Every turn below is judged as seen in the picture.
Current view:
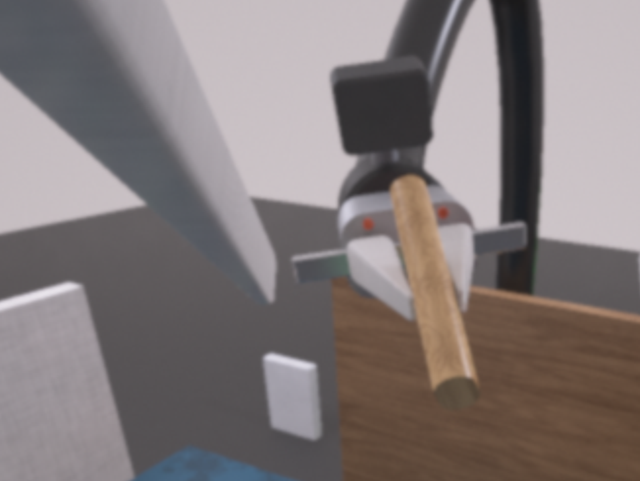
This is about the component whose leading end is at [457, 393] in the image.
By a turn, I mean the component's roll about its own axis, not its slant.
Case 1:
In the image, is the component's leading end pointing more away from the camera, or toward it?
toward
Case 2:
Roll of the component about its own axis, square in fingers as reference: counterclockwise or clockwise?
counterclockwise
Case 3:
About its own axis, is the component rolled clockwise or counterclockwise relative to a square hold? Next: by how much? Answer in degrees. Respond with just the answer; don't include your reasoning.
13.5° counterclockwise
